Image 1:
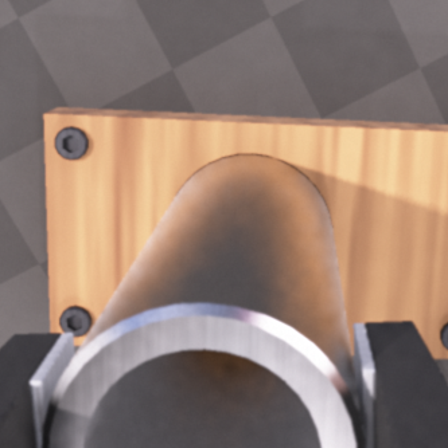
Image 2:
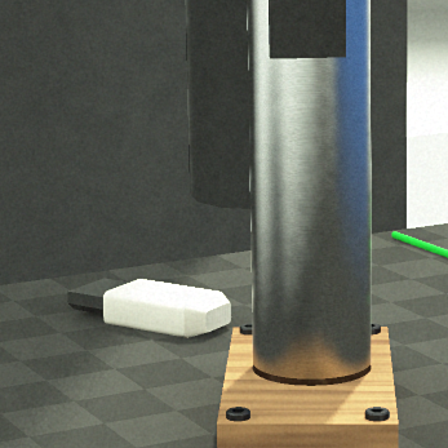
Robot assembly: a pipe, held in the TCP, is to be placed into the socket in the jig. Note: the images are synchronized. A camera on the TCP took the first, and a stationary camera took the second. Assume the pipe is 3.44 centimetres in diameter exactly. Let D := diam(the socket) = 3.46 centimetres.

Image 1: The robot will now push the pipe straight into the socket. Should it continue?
Yes. It's lined up and straight, so guide it straight in.
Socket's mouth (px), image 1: [249, 237]
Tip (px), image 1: [249, 238]
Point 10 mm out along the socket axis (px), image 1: [247, 247]
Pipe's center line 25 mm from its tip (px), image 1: [243, 266]
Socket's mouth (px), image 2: [311, 367]
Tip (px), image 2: [311, 361]
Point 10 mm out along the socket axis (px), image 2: [311, 334]
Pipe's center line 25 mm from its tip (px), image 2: [311, 277]
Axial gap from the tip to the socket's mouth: 1.8 mm
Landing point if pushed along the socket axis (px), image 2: [311, 367]
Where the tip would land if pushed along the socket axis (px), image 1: [249, 237]
